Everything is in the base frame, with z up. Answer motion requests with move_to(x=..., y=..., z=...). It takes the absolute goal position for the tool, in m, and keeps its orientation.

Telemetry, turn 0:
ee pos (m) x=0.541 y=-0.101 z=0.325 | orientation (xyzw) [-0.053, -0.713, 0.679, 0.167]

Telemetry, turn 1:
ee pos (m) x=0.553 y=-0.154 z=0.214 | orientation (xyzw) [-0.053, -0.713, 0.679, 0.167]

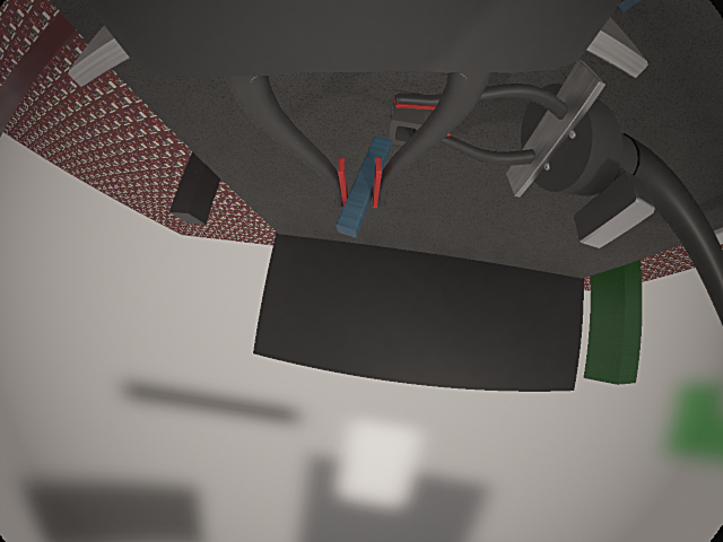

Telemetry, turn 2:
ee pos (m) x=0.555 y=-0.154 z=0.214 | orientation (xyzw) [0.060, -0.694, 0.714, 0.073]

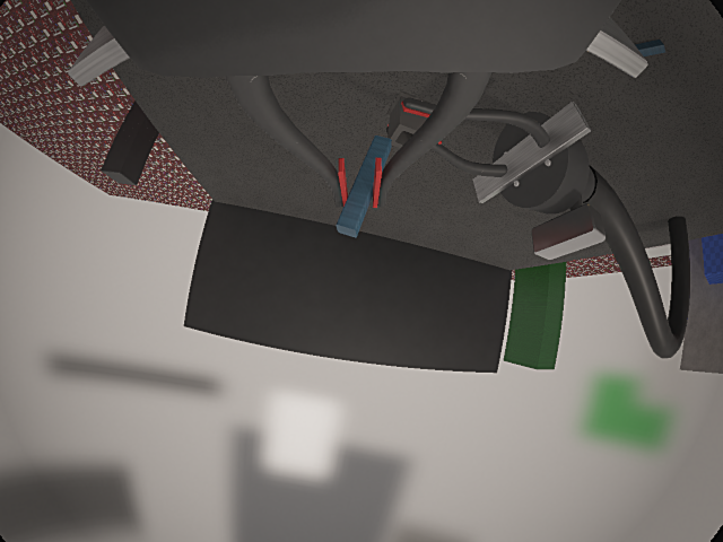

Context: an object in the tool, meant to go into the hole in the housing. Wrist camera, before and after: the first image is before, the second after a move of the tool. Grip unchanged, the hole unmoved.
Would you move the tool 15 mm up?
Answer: move_to(x=0.555, y=-0.154, z=0.229)
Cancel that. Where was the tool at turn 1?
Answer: x=0.553 y=-0.154 z=0.214
